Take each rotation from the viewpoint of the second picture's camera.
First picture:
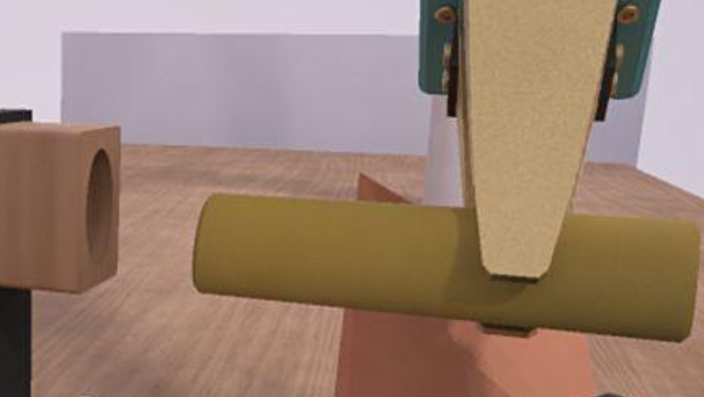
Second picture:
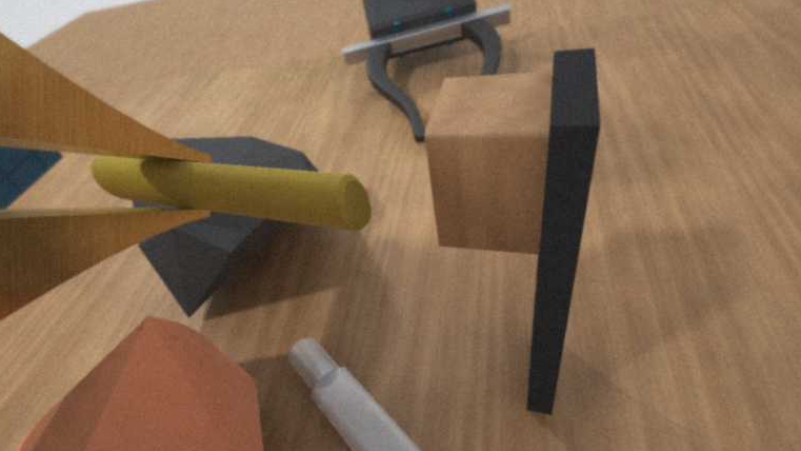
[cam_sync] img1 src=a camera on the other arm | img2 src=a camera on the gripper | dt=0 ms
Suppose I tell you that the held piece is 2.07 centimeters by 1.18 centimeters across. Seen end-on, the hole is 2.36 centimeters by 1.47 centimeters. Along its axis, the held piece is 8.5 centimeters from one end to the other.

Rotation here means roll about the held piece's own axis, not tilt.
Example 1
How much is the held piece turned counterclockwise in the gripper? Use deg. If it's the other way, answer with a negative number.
-25
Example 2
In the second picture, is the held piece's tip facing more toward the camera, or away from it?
toward
